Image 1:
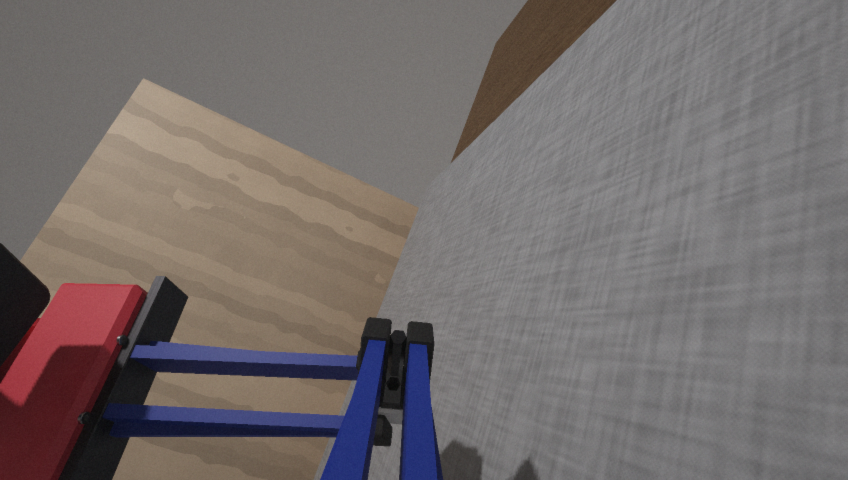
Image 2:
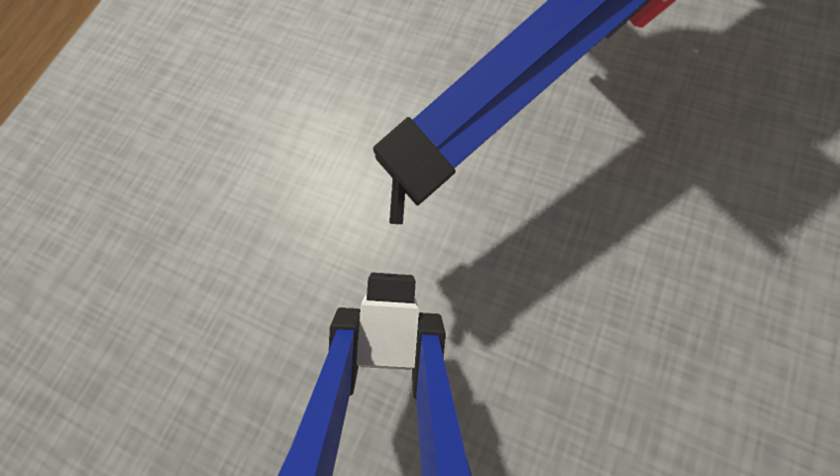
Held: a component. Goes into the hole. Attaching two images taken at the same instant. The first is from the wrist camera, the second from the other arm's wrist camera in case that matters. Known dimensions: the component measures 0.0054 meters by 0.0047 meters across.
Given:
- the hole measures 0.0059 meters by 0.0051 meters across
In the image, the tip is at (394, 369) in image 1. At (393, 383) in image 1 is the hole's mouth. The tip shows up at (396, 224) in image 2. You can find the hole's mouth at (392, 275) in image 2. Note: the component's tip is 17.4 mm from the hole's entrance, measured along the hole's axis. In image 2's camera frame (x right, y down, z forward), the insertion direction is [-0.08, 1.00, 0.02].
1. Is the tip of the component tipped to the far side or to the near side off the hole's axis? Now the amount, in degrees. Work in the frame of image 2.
0°
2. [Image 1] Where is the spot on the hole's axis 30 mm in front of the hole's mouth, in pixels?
(396, 357)
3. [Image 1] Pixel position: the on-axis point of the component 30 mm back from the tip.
(398, 338)
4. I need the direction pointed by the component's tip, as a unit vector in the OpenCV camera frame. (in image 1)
[-0.09, 0.56, 0.82]
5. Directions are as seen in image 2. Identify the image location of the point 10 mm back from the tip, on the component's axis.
(398, 194)
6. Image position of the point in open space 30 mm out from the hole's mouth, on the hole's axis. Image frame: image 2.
(398, 186)
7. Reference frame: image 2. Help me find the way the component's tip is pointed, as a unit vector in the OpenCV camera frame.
[-0.08, 1.00, 0.02]
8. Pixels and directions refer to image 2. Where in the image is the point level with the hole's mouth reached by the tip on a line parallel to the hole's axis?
(392, 275)
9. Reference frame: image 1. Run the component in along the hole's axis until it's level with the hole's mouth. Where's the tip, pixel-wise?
(393, 383)
